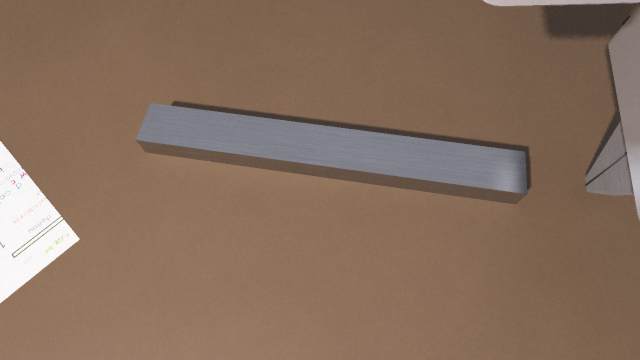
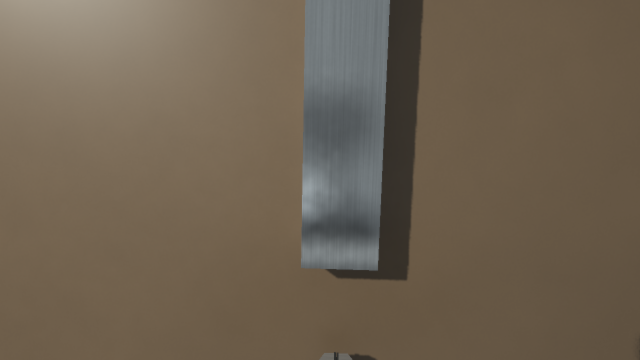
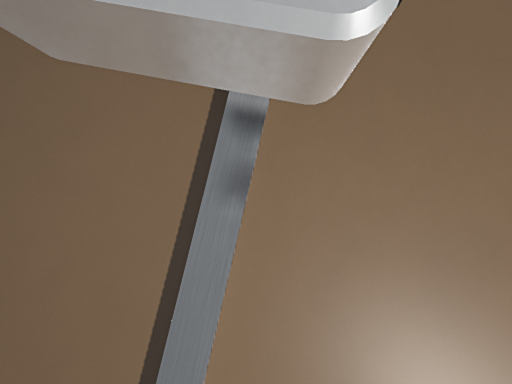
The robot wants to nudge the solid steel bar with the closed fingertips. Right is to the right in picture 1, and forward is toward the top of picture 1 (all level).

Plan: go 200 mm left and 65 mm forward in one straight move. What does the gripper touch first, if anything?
The solid steel bar
